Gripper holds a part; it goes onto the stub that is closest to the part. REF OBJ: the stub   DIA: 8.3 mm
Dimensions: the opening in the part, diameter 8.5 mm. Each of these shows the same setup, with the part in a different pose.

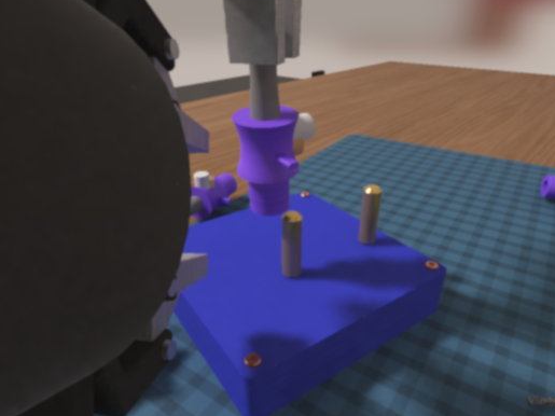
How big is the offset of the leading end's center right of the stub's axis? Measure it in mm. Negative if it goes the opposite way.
-9

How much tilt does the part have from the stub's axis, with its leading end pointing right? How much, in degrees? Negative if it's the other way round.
+1

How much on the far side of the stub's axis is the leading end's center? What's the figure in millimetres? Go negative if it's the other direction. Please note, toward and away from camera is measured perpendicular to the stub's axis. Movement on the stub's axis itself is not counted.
+2
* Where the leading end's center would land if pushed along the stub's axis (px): (270, 211)

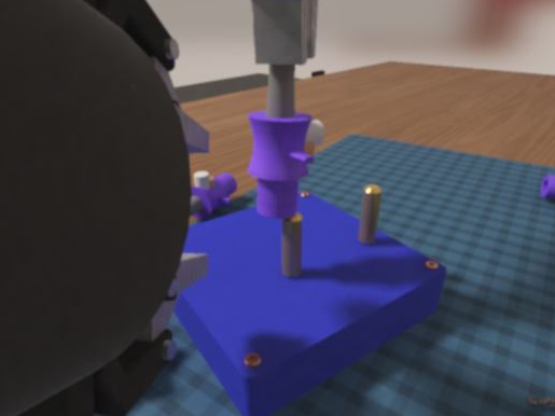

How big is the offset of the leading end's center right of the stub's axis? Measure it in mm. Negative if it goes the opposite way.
-6

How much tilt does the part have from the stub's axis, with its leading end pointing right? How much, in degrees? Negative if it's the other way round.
-2

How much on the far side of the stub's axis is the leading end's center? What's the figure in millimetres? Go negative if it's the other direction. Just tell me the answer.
0
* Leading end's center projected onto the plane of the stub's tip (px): (277, 213)

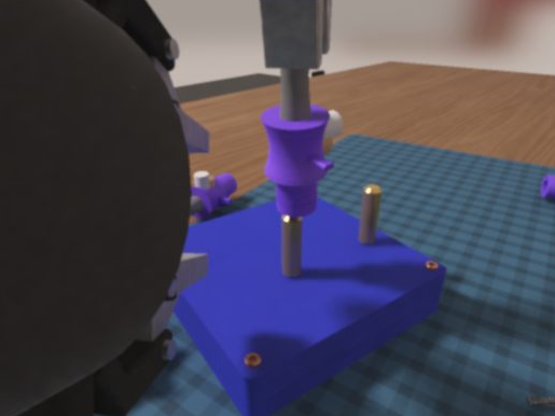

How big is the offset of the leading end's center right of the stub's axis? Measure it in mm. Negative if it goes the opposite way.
+2

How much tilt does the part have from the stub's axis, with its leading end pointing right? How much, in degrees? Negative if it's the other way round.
+2

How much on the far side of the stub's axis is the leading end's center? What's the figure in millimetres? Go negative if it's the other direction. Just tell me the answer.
0
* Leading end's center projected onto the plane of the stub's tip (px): (296, 214)

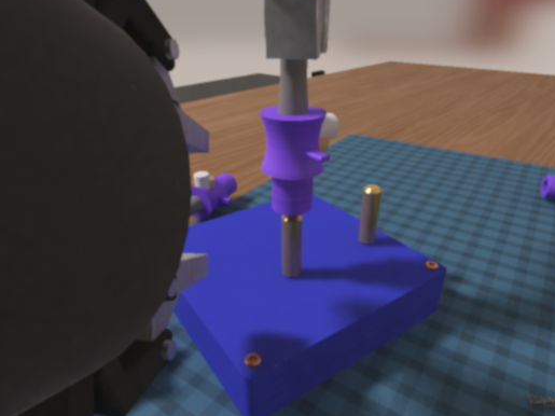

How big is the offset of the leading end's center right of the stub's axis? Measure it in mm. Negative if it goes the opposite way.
0

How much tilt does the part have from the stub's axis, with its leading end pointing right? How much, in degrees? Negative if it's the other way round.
0

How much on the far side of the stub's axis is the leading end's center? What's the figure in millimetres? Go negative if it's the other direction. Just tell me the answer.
0
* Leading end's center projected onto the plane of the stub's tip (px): (292, 213)

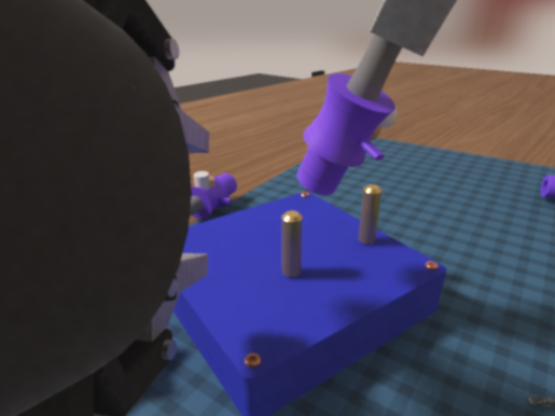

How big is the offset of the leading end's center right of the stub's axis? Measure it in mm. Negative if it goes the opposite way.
+9

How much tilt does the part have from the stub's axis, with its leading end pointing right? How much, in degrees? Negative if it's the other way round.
-21

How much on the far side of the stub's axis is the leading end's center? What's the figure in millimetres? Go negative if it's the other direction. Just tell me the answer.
-2
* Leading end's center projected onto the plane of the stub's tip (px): (314, 216)

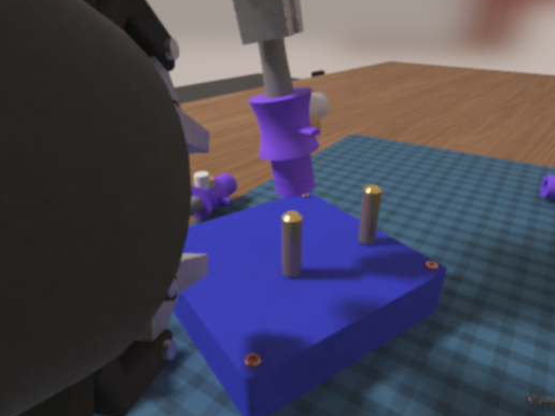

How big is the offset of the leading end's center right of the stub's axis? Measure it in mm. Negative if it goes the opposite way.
+1

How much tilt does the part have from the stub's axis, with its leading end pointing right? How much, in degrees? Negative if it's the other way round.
+10

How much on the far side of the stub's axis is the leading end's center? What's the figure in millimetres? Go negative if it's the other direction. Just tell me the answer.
+6
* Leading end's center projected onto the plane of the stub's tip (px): (295, 207)

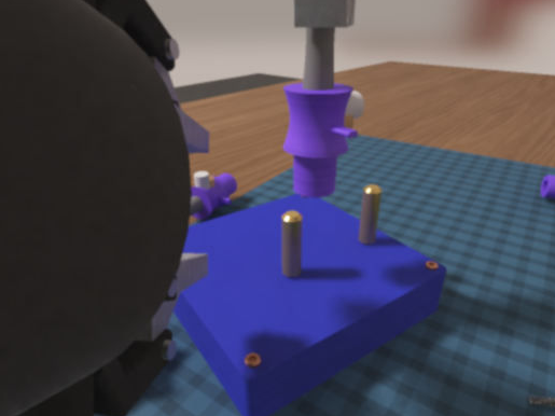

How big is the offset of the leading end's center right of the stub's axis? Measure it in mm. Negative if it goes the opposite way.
+8

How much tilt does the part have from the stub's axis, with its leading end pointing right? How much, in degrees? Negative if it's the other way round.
0

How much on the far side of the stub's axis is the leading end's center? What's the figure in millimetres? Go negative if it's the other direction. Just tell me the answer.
-1
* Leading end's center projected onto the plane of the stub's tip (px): (313, 216)

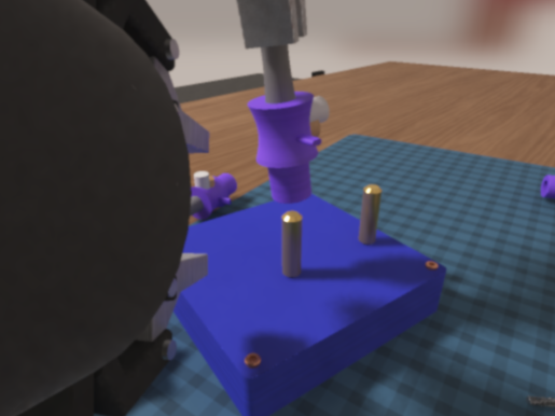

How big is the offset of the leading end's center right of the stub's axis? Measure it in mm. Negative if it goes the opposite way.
0

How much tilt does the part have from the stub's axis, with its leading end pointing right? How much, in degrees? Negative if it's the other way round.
+7

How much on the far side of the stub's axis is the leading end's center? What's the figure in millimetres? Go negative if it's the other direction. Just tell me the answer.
+3
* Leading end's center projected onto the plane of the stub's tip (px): (291, 211)
